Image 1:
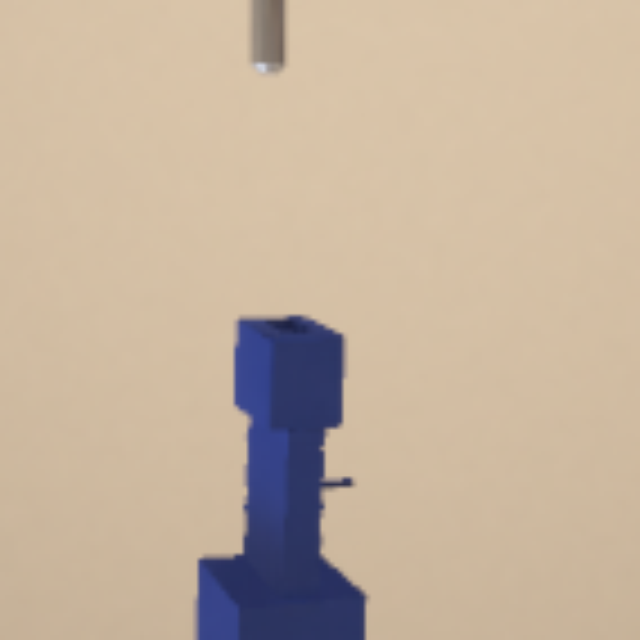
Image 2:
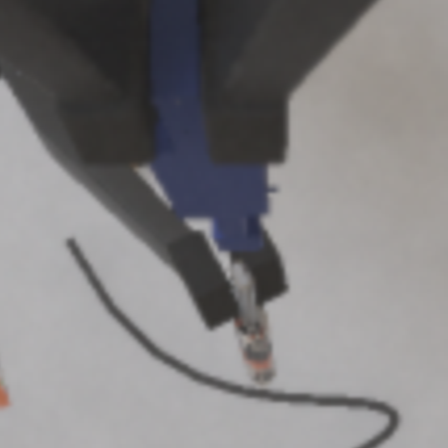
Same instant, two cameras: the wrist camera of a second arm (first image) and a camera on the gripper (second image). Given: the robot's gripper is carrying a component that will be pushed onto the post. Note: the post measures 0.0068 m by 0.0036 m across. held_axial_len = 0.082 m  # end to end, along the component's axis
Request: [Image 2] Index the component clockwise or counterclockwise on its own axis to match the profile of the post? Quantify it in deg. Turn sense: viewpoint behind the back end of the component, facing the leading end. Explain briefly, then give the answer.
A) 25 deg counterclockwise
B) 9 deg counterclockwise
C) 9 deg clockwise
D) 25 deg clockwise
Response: Across its leading end, its midline runs from (216, 222) to (261, 219)
Matched to the post, that would run from (219, 231) to (259, 210)
So it's rolled about 25° clockwise
Answer: A
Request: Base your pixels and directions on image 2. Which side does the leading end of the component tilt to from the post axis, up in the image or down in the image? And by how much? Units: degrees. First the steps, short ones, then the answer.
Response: Leading end at (239, 221)
50 mm back along its center line: (207, 127)
If it were straight, that would be at (221, 118)
The difference has a component of 8.5 px down in the image
At about 6.76 px/mm, that's 8.5 / 6.76 = 1.3 mm
Its back end leans asin(1.3 / 50) = 1° that way, so its leading end points up in the image
Answer: up, 1 deg
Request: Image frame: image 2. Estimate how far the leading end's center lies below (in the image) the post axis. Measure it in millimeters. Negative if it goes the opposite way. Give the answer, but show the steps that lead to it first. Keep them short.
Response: Leading end at (239, 221), post at (240, 274)
Gap along the axis ≈ 27.0 mm
Pushed straight on, it lands at (245, 257)
Its miss has a component of 16.5 px up in the image
Scale that way ≈ 4.68 px/mm
Offset = 16.5 / 4.68 = 3.5 mm
Answer: -3.5
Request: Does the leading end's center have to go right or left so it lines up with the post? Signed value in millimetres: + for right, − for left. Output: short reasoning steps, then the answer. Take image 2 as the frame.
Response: Leading end at (239, 221), post at (240, 274)
Gap along the axis ≈ 27.0 mm
Pushed straight on, it lands at (245, 257)
Its miss has a component of 5.0 px right
Scale that way ≈ 4.83 px/mm
Offset = 5.0 / 4.83 = 1.0 mm
Answer: -1.0
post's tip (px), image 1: (267, 73)
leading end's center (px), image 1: (289, 326)
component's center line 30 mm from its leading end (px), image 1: (279, 583)
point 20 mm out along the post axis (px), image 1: (267, 258)
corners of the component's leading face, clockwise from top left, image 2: (215, 192), (260, 189), (263, 250), (217, 252)
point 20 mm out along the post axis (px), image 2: (235, 249)
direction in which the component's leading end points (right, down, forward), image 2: [0.06, 0.36, 0.93]
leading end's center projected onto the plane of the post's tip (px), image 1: (289, 72)
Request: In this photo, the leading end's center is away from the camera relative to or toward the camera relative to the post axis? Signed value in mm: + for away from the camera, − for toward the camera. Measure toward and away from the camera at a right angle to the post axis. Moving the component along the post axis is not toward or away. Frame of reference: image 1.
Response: -2.8
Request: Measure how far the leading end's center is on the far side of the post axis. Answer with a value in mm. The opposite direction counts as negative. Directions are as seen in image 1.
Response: -2.8
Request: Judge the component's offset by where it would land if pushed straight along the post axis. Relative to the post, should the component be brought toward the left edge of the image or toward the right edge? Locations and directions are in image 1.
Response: It should be brought toward the left edge.
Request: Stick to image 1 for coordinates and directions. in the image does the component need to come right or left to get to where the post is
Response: left
